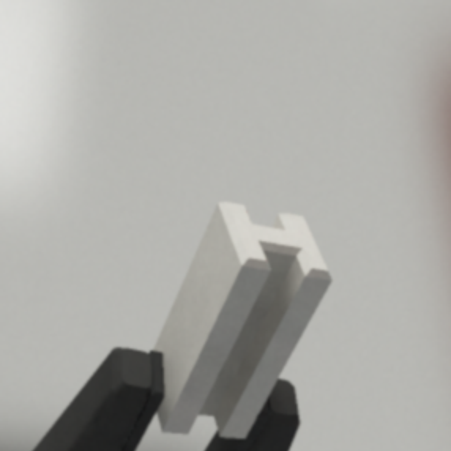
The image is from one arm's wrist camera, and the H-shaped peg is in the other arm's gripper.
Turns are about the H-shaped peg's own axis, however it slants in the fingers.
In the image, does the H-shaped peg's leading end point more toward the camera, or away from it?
Toward

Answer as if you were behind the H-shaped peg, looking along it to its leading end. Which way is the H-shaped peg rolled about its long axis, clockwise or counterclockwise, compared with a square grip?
Clockwise

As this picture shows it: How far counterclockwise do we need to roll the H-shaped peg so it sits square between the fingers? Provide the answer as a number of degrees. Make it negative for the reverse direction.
-7
